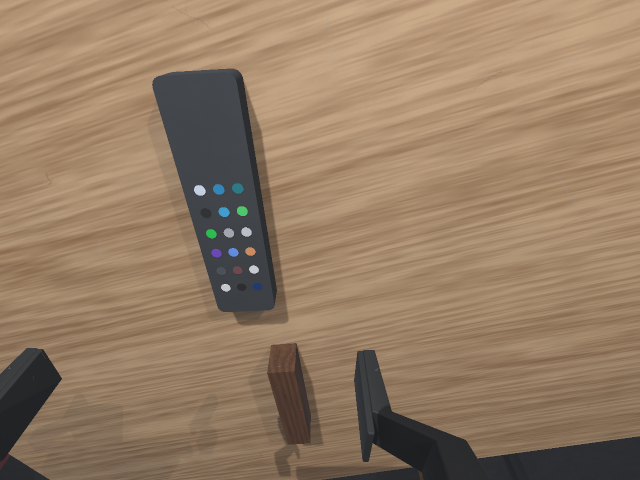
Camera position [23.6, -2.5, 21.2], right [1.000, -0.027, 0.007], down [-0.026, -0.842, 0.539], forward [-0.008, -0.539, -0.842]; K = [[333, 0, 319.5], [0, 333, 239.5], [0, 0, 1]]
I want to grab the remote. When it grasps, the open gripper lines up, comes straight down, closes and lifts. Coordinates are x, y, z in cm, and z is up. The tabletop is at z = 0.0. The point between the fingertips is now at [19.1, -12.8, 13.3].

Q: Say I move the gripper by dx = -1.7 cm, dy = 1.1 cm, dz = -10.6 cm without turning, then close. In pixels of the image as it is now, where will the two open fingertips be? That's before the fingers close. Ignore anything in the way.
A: [133, 205] and [312, 207]

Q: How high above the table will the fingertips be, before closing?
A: 2.7 cm

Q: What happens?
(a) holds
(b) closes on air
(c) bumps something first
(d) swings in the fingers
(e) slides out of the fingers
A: b

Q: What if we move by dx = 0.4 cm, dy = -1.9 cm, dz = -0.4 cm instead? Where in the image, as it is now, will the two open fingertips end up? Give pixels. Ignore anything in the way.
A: [91, 386] and [363, 387]

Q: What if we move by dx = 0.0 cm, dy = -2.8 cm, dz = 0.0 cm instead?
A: [84, 406] and [353, 407]

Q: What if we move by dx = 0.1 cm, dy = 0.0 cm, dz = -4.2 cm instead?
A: [116, 287] and [349, 289]

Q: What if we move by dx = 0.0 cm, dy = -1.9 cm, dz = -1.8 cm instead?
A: [100, 355] and [350, 357]
